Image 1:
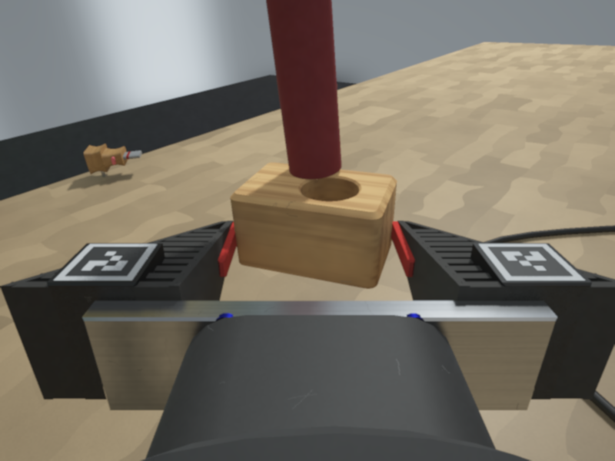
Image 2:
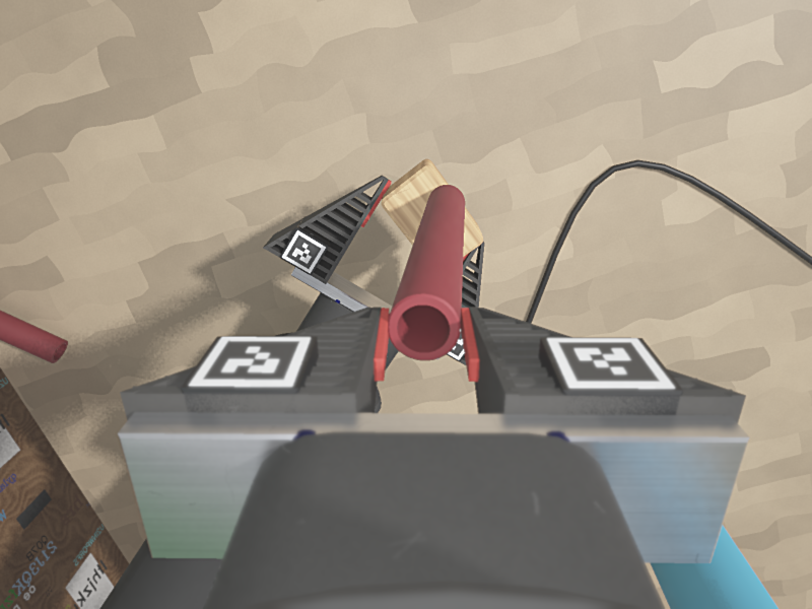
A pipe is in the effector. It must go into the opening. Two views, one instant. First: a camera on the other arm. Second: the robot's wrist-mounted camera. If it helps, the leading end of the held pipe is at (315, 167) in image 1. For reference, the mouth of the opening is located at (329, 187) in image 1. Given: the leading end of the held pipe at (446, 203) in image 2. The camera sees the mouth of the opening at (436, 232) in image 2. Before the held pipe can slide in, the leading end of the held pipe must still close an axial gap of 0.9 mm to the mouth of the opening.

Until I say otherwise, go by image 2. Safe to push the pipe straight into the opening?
No. Swing the pipe's rear end 5 degrees right, pivoting on its tip. Move the pipe 4.1 mm left and 13.8 mm down in the image. Then guide it straight in.
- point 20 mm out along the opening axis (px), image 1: (329, 119)
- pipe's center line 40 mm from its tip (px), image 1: (301, 30)
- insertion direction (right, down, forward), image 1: [0.03, 0.86, 0.51]
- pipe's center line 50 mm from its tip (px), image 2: (441, 231)
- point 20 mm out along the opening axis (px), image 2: (438, 244)
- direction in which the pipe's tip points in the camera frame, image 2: [0.10, -0.39, 0.92]
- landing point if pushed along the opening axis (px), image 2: (446, 202)
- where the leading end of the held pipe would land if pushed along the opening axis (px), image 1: (315, 170)
